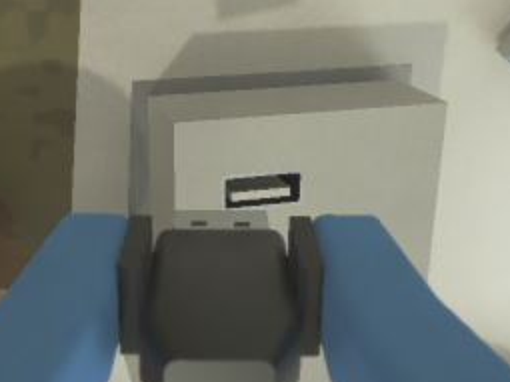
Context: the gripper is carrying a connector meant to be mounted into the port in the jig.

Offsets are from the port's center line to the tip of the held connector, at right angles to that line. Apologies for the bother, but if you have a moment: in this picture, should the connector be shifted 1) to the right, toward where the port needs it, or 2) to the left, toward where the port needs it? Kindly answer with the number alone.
1

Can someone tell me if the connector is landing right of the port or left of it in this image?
It's landing left of it.

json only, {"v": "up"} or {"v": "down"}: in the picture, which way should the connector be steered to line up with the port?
{"v": "down"}

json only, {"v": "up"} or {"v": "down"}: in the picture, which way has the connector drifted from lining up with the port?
{"v": "up"}

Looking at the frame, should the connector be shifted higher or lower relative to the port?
Lower

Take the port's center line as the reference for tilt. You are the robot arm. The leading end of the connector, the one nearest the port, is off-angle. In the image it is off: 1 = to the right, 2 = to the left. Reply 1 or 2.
1

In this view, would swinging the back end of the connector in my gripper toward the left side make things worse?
Yes

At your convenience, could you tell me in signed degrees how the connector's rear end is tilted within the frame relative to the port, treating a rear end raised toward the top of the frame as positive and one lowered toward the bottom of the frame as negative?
+2°
